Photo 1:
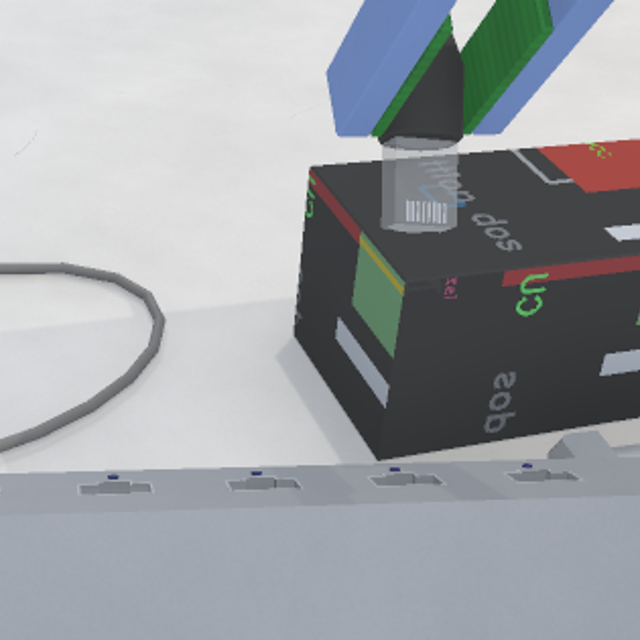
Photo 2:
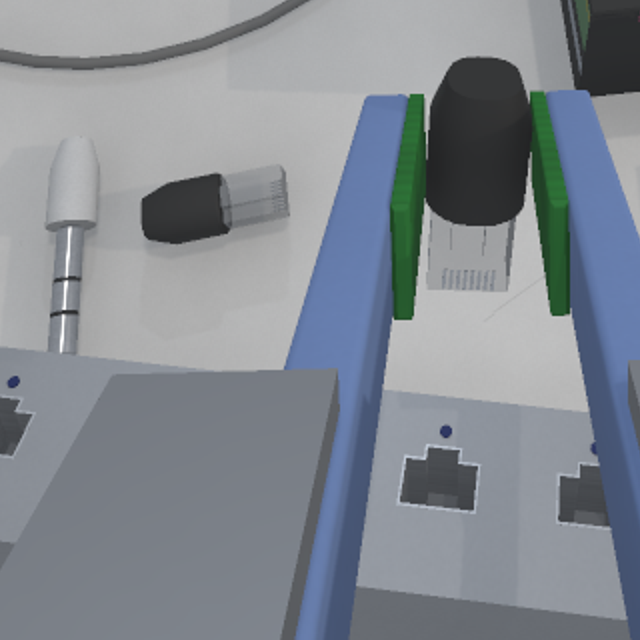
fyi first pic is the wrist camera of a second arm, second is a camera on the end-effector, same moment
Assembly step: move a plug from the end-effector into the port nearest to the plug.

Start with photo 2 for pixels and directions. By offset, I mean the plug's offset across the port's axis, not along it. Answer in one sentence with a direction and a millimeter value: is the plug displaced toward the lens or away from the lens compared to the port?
It is displaced 7.5 mm away from the lens.
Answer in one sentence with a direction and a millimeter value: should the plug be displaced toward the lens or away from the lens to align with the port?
It should be displaced 7.5 mm toward the lens.
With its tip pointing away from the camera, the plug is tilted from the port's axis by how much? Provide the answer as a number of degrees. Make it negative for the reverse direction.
-11
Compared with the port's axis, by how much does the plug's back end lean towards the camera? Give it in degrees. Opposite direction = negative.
-11
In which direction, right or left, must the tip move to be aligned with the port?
Left
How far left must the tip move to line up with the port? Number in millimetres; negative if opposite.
3.8
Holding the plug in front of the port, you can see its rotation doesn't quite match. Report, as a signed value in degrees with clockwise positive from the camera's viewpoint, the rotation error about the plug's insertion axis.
-7 degrees
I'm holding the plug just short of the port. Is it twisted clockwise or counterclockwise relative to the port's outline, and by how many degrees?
Counterclockwise, 7 degrees.
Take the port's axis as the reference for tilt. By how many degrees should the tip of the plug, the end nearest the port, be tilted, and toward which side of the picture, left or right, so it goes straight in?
3° to the right
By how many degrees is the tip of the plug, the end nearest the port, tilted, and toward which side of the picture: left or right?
3° to the left
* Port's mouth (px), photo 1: [406, 480]
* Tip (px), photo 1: [418, 227]
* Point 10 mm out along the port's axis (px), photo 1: [407, 425]
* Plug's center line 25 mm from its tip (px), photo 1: [420, 84]
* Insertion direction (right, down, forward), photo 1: [-0.01, 0.97, 0.23]
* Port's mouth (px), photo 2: [439, 484]
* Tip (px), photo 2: [466, 275]
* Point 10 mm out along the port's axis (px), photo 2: [439, 451]
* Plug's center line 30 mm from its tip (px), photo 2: [482, 102]
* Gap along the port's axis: 43.9 mm
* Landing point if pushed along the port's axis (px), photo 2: [462, 437]
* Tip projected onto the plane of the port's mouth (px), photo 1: [411, 470]
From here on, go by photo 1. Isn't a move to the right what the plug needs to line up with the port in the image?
No
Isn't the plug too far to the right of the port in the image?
Yes
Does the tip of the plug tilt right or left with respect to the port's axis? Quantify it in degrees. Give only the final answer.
Right, 1 deg
